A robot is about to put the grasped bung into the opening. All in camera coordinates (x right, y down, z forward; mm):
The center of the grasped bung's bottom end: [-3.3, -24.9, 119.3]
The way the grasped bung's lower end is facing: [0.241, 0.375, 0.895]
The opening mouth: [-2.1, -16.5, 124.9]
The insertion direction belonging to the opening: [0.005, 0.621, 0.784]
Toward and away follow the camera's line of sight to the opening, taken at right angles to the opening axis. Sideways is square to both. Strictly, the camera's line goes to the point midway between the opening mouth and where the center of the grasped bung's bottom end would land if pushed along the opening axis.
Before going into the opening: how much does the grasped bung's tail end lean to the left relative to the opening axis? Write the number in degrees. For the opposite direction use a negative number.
14
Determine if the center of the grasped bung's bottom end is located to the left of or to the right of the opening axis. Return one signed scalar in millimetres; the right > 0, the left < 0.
-1
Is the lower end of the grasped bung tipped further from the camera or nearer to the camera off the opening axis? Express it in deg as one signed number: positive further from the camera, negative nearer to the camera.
15
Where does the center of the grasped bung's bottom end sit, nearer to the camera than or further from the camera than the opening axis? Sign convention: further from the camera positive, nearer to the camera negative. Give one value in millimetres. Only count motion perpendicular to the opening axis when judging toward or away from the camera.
3
